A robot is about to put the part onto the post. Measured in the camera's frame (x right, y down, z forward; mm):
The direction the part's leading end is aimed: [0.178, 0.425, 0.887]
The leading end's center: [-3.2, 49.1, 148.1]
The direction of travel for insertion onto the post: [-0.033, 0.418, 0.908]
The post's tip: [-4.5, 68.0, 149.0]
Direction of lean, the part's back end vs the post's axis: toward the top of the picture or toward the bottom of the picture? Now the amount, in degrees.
1° up

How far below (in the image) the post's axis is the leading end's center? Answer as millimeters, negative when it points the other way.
-16.8

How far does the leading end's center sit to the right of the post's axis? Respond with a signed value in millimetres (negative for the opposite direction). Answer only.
1.0

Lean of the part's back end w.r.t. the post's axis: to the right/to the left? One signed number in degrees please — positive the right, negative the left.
-12
